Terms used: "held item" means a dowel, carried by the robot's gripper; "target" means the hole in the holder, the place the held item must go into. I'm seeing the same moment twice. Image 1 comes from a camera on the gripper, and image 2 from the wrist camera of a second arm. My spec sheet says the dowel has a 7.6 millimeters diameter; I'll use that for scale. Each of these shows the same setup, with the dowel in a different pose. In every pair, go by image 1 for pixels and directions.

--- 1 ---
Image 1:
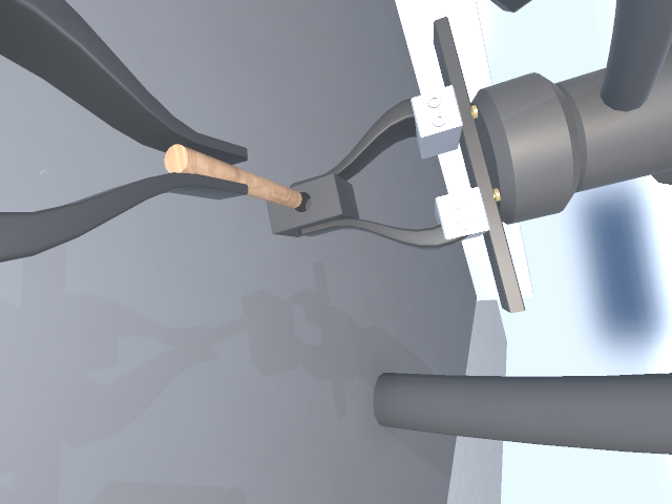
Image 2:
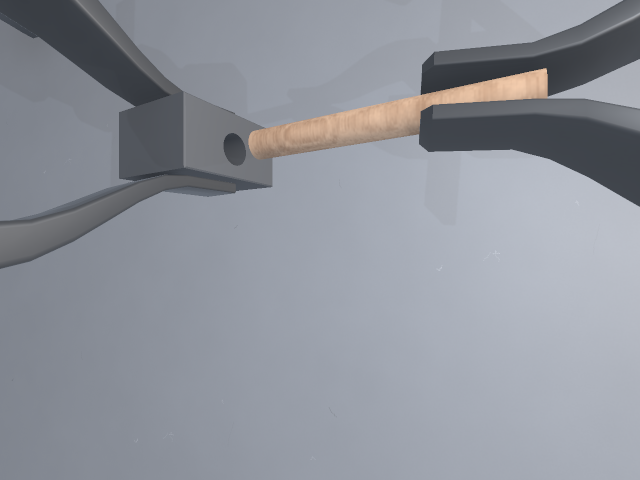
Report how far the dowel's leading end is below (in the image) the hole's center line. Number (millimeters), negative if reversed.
0
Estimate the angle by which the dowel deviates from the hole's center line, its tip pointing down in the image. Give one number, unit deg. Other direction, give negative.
0
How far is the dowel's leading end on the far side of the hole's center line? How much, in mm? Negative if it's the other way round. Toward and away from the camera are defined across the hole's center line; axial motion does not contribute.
0
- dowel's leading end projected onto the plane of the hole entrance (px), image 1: [302, 202]

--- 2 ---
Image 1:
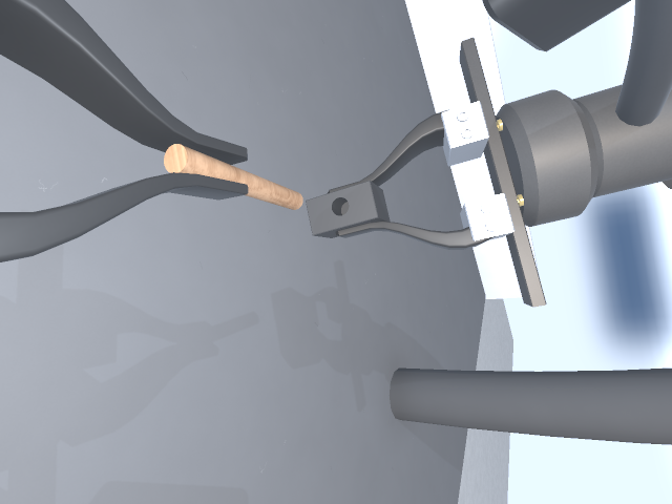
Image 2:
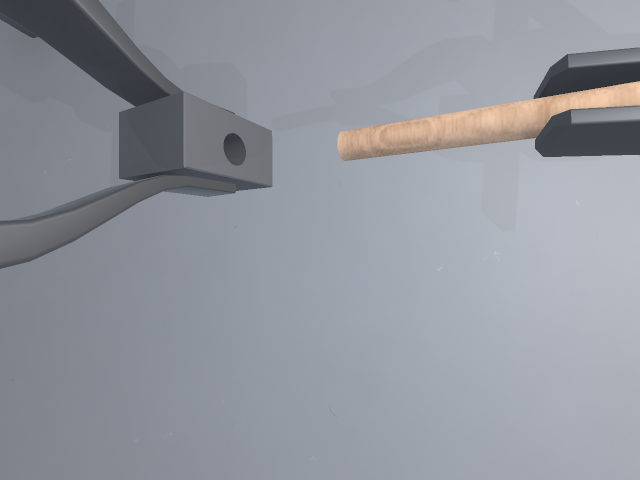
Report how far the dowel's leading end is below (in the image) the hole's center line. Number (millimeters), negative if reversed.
4
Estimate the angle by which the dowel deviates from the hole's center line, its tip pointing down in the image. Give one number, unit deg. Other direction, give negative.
1
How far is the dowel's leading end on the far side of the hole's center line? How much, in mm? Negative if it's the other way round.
8
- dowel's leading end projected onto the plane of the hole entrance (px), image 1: [322, 209]
